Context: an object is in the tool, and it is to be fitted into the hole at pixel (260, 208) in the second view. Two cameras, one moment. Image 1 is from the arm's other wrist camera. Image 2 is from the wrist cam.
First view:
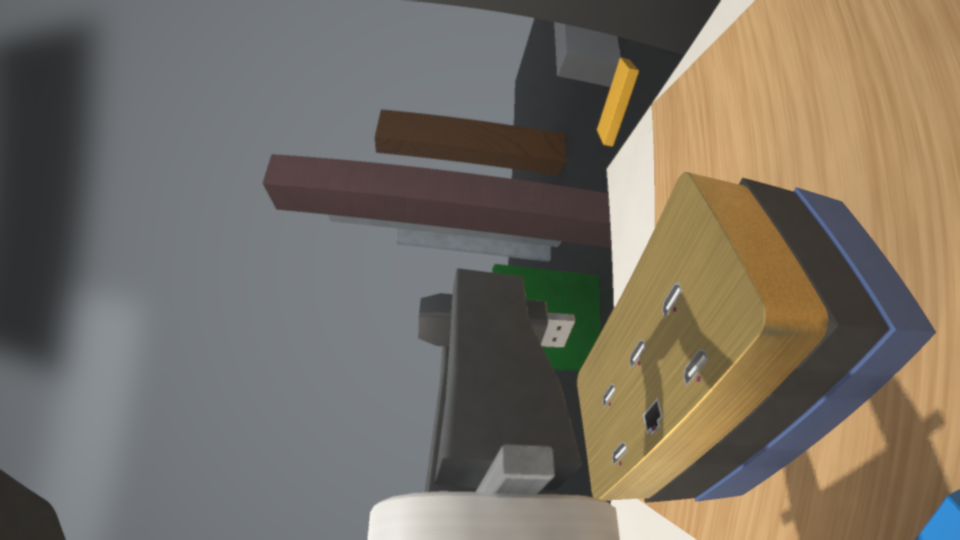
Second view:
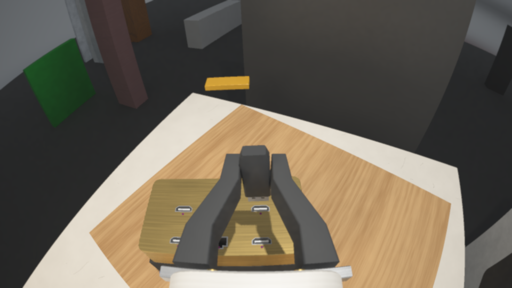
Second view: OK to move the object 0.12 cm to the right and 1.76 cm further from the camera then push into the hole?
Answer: No. Tilt the object's back end 2° to the right, pivoting on its tip. Then make that move, and push it straight in.
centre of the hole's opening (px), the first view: (671, 298)
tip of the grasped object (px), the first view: (568, 329)
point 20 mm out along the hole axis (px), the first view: (624, 294)
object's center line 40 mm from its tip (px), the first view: (445, 320)
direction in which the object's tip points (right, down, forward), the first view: [0.99, 0.08, 0.08]
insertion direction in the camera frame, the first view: [0.99, 0.11, 0.11]
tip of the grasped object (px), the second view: (258, 198)
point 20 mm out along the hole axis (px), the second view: (260, 195)
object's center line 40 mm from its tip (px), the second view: (254, 160)
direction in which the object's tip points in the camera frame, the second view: [0.06, 0.71, 0.71]
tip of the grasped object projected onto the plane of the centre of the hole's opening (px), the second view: (259, 226)
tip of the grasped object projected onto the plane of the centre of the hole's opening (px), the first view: (682, 337)
